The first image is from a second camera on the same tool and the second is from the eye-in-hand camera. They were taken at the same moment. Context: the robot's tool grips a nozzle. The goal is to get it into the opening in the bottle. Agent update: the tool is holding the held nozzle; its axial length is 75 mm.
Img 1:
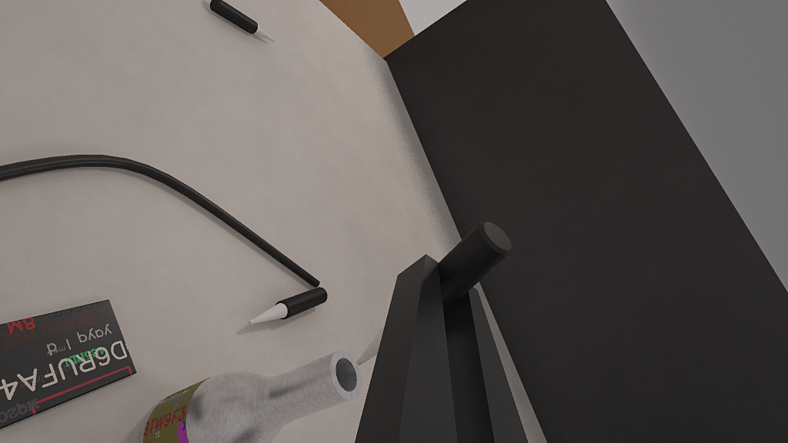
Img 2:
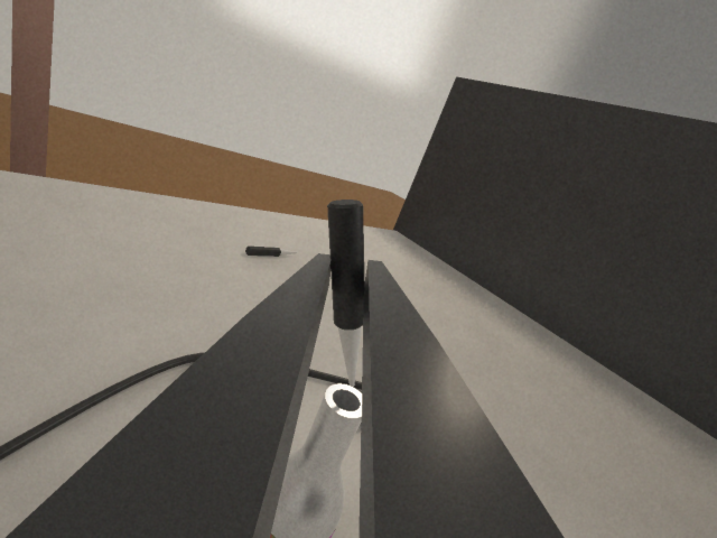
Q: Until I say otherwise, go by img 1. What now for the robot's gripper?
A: Tilt the nozzle's back end 14° toward the bottom of the picture and 17° away from the viewer, pivoting on its tip. Shift the nozzle 2.3 mm toward the bottom of the picture and 2.4 mm toward the viewer. Then guide it straight in.
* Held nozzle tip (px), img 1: [358, 362]
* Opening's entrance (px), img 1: [346, 374]
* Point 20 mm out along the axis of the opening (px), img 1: [391, 357]
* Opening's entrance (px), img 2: [346, 400]
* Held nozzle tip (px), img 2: [352, 385]
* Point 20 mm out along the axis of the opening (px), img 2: [363, 361]
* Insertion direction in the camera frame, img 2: [-0.34, 0.87, 0.34]
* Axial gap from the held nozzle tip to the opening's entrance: 5.1 mm
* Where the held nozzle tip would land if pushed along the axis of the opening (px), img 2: [347, 394]
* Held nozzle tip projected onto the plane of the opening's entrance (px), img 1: [348, 367]
